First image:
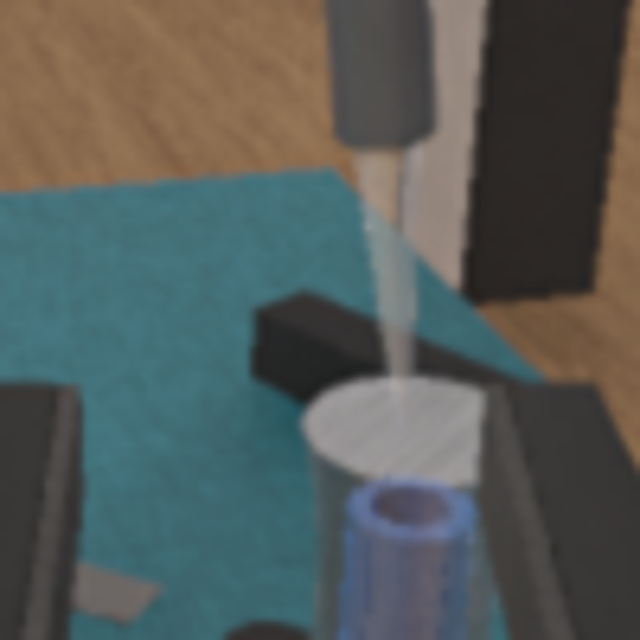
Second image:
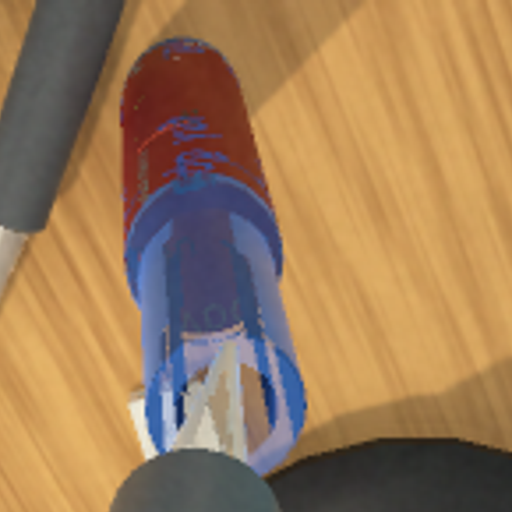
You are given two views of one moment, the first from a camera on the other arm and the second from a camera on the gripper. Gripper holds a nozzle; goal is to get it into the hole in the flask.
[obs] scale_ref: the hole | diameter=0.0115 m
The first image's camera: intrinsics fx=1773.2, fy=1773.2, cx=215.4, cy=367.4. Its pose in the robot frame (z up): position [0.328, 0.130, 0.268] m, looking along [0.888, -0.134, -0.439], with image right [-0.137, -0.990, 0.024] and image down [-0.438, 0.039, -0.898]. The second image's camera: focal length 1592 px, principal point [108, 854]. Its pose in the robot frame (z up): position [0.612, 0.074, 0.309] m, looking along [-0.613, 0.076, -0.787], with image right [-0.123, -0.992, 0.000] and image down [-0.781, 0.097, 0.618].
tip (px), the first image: [404, 426]
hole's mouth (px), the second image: [226, 412]
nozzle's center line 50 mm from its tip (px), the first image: [383, 93]
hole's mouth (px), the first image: [412, 506]
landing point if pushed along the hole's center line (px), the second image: [224, 323]
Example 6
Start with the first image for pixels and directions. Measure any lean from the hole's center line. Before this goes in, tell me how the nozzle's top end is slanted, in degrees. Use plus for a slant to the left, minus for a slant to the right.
+7°
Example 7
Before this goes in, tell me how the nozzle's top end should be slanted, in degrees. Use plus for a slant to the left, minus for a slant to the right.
-7°
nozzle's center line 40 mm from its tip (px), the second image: [199, 508]
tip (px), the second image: [228, 349]
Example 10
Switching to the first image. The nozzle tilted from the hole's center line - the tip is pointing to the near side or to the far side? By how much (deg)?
near side, 1°
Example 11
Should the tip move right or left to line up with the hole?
right
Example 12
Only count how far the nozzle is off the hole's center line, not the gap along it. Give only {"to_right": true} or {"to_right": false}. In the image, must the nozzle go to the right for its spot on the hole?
{"to_right": true}
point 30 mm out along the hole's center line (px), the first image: [428, 314]
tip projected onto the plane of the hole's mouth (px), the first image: [400, 471]
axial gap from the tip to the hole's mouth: 7.6 mm
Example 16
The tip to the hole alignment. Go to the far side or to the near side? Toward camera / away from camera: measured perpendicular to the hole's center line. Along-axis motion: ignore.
near side
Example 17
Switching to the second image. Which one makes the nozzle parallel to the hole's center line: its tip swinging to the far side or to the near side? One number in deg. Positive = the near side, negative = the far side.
3
